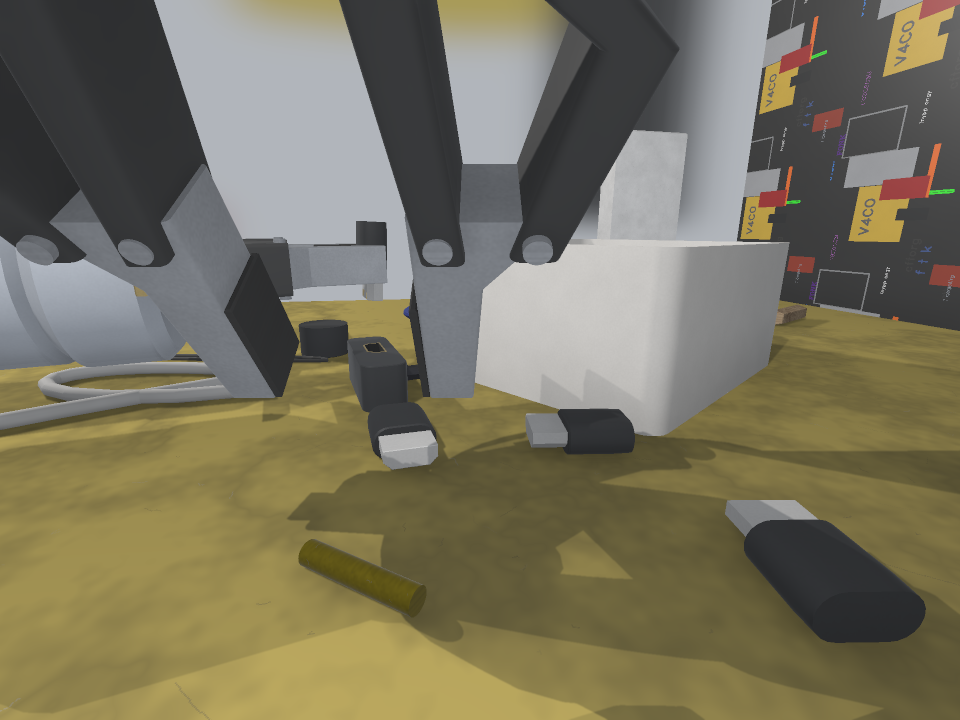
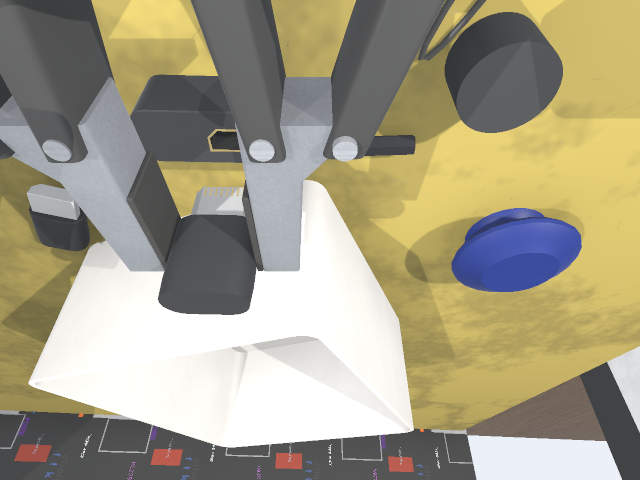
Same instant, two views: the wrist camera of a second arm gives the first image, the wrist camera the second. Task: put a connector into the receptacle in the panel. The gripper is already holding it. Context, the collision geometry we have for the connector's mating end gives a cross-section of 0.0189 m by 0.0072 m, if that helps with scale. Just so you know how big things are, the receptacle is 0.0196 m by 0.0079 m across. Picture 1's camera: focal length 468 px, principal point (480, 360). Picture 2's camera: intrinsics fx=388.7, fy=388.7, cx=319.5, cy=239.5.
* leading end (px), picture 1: (371, 298)
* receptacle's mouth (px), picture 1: (374, 347)
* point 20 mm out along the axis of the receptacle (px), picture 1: (372, 309)
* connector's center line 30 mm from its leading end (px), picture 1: (371, 237)
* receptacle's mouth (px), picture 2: (238, 140)
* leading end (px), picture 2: (228, 194)
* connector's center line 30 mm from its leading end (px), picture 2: (209, 278)
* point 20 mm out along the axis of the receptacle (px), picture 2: (230, 180)
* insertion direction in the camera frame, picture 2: [0.00, -0.79, 0.61]
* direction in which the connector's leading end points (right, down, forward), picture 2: [0.02, -0.81, 0.58]
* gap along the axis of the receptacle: 26 mm
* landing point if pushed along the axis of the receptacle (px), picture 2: (238, 141)
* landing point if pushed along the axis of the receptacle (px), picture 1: (374, 347)

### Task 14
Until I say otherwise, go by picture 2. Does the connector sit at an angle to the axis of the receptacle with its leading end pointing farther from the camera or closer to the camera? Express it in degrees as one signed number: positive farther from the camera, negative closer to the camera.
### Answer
-2

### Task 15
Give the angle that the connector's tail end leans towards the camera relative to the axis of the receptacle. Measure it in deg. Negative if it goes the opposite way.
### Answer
-2
